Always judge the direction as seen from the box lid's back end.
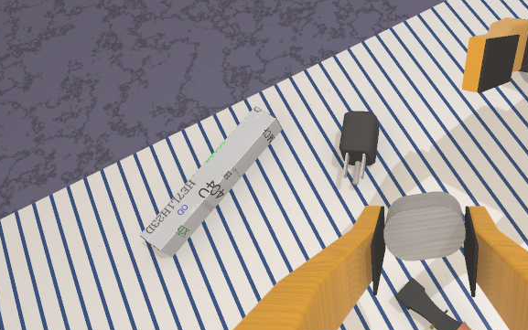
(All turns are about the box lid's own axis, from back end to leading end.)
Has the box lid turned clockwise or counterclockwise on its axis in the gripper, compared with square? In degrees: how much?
counterclockwise, 10°

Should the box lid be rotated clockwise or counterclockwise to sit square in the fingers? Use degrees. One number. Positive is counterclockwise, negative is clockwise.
-10
